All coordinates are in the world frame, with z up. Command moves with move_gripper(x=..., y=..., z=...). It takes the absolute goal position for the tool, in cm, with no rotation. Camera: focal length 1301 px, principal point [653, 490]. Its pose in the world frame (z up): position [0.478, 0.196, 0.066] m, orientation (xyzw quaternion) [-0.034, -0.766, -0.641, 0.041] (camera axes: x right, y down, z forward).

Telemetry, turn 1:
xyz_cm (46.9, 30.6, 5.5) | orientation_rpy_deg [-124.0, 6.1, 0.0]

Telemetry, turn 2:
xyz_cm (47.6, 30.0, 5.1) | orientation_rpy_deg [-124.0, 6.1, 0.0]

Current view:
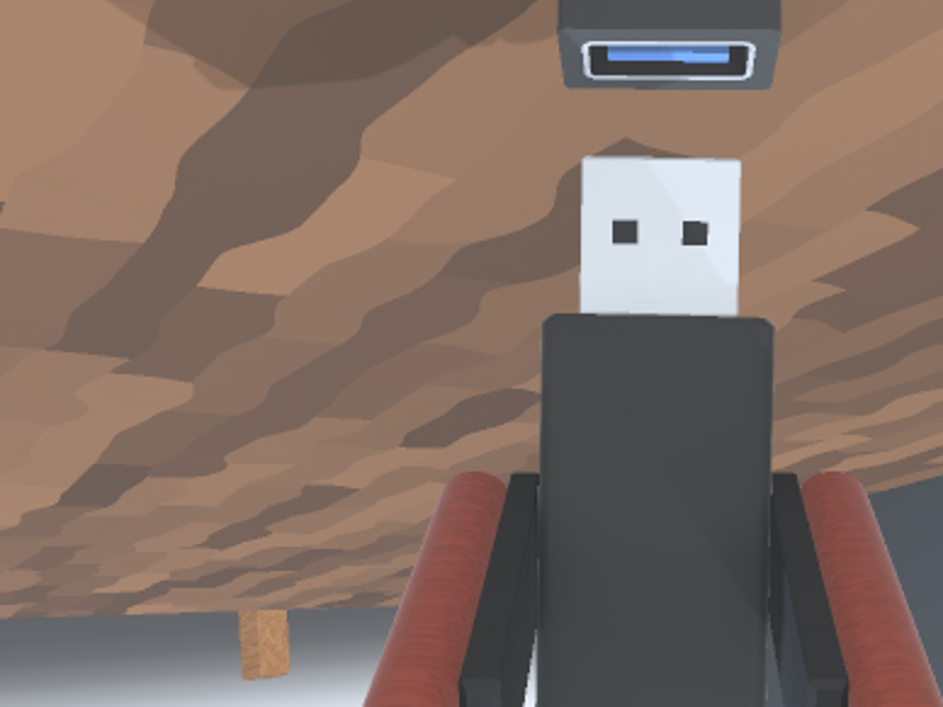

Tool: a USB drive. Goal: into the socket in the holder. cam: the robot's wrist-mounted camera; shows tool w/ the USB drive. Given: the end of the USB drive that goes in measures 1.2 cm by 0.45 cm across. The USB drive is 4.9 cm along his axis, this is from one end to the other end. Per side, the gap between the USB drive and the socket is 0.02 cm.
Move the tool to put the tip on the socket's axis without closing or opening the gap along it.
move_gripper(x=47.6, y=30.1, z=5.1)
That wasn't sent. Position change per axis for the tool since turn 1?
(0.7, -0.6, -0.4)
